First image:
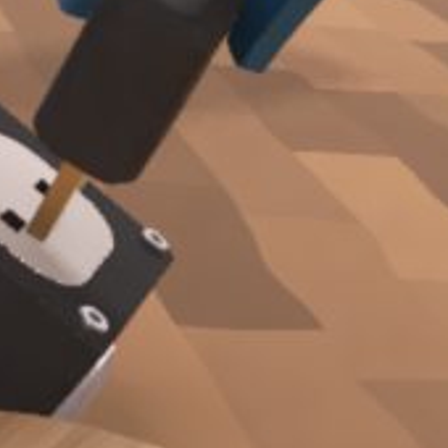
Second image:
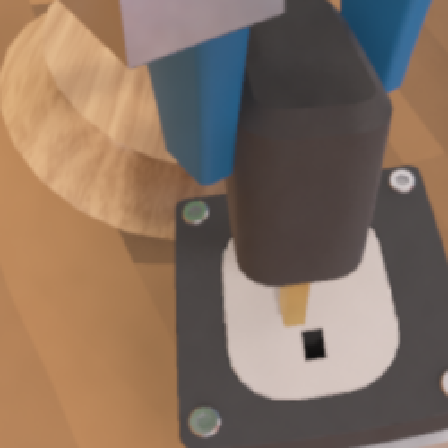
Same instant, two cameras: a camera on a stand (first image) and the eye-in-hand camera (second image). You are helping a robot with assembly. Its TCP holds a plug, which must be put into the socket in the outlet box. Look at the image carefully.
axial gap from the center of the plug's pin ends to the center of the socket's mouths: 5 mm
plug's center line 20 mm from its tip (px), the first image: (103, 124)
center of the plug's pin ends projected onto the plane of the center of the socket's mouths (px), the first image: (40, 225)
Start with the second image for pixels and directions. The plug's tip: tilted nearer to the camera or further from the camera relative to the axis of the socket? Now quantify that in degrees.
11° nearer
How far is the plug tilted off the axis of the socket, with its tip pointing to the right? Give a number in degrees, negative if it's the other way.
-9
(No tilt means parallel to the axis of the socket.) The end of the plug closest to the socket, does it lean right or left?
It leans left.
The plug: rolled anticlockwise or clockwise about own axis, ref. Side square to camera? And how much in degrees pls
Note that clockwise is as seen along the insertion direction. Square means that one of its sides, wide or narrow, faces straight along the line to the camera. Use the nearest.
13° anticlockwise
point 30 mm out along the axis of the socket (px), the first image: (125, 89)
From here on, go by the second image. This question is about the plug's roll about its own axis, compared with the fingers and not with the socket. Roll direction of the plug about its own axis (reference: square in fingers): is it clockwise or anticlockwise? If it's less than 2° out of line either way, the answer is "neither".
clockwise
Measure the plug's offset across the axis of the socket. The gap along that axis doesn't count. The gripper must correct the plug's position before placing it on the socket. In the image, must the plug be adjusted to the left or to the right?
To the right
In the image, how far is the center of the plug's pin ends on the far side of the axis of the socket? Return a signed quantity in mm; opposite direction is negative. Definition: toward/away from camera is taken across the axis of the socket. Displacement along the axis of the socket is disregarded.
4
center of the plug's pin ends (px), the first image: (57, 205)
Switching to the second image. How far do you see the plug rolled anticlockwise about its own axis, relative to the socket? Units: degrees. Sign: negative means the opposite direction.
3
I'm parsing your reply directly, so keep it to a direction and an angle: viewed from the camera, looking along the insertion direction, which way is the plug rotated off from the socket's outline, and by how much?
counterclockwise 3°
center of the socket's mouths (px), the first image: (29, 204)
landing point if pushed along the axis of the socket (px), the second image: (284, 281)
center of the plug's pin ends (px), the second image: (282, 270)
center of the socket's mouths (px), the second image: (306, 296)
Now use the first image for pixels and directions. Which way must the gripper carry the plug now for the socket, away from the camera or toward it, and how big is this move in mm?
Away from the camera, 5 mm.
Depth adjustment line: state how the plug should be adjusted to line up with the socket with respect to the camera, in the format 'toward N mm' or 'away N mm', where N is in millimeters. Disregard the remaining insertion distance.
away 5 mm
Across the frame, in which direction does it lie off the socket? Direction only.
right
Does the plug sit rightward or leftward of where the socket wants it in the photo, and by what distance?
Rightward, 4 mm
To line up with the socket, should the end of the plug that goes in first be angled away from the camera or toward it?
toward
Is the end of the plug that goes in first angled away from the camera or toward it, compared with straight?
away
